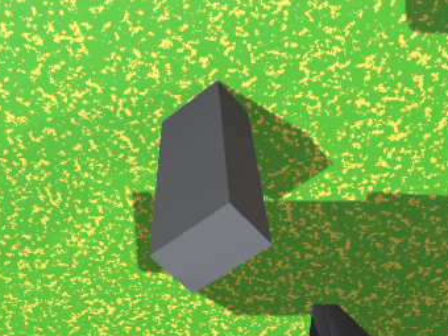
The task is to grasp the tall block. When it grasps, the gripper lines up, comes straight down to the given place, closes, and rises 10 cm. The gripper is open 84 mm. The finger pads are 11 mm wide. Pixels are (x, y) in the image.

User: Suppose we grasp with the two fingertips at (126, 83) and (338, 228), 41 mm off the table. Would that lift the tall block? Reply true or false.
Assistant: true
